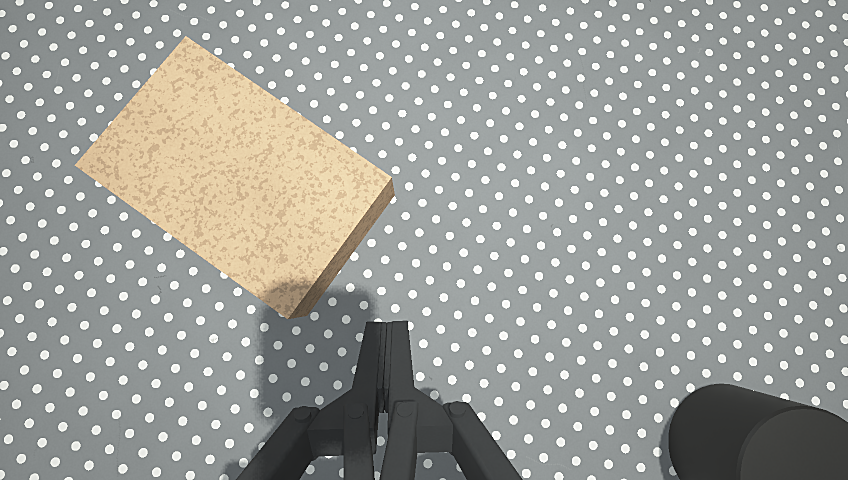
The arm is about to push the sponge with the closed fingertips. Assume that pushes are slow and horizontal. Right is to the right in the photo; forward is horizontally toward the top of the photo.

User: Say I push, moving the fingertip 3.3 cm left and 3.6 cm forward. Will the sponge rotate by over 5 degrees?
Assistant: No
